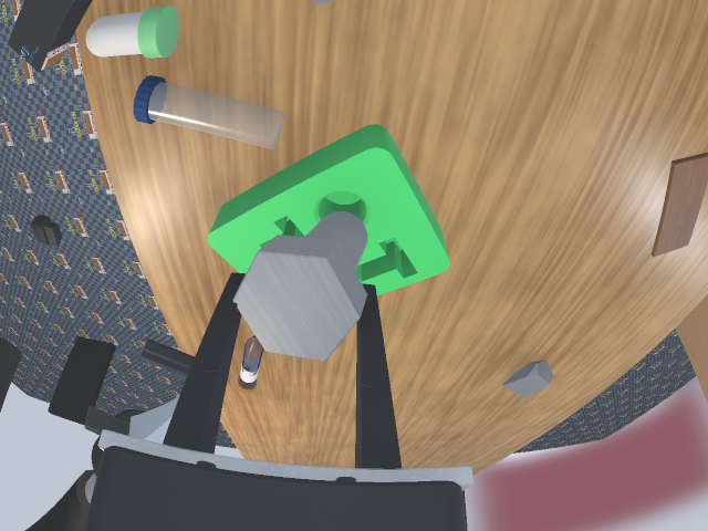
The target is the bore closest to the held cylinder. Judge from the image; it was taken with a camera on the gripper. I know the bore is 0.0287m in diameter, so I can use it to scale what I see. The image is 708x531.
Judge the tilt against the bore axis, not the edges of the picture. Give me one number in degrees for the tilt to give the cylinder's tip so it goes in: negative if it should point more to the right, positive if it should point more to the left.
+11°
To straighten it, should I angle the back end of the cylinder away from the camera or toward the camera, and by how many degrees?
Away from the camera, 24 degrees
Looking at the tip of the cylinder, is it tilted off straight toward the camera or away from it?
Away
